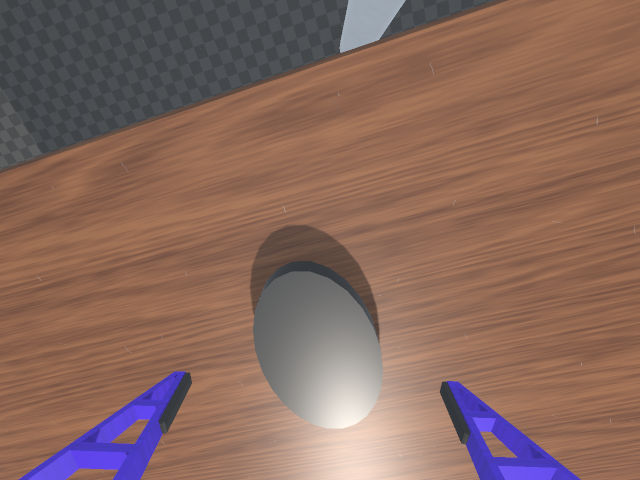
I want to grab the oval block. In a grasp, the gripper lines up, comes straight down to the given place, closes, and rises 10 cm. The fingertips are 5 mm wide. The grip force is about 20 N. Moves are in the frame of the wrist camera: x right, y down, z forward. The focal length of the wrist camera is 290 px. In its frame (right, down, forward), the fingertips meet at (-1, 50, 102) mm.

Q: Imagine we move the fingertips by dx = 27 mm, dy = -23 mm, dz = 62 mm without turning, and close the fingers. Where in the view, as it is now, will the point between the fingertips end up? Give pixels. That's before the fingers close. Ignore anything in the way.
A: (364, 288)

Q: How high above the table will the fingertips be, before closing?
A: 9 mm

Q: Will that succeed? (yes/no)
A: no
